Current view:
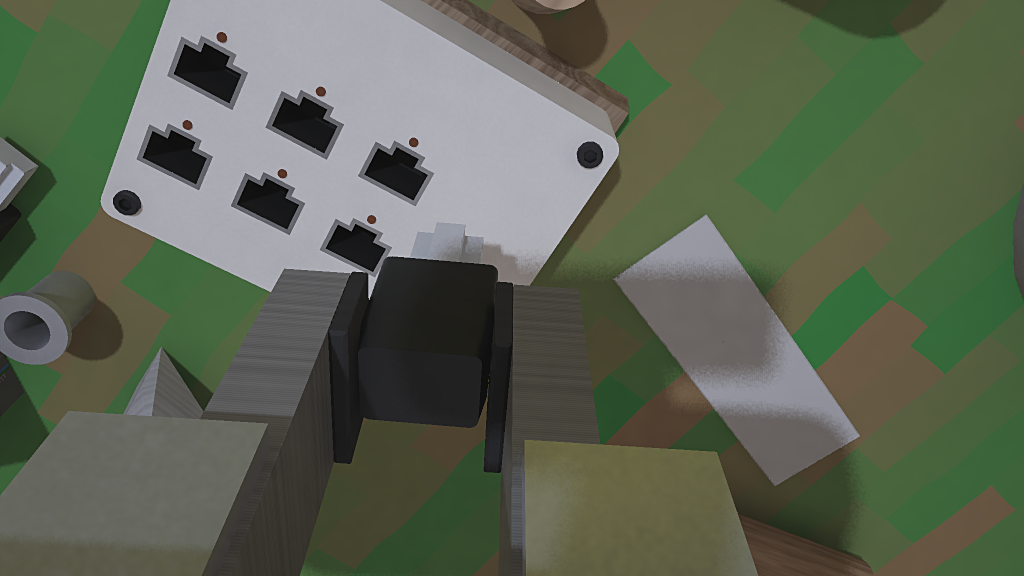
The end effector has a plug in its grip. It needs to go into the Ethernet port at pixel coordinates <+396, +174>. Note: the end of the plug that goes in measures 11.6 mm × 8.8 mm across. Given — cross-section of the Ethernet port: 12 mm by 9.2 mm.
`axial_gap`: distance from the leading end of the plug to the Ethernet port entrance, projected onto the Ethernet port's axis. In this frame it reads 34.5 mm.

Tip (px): [450, 250]
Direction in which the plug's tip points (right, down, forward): [0.04, -0.53, 0.84]
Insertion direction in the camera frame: [0.01, -0.49, 0.87]
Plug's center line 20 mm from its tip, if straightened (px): [440, 307]
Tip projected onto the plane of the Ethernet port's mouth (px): [462, 179]
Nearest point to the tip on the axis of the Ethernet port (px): [369, 244]

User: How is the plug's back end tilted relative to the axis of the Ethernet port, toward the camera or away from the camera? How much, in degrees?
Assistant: 4° away

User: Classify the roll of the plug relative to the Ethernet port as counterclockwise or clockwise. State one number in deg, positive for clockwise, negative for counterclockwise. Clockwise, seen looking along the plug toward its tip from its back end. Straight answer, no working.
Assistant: -26

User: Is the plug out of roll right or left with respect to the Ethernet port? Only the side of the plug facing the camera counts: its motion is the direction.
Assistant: Left
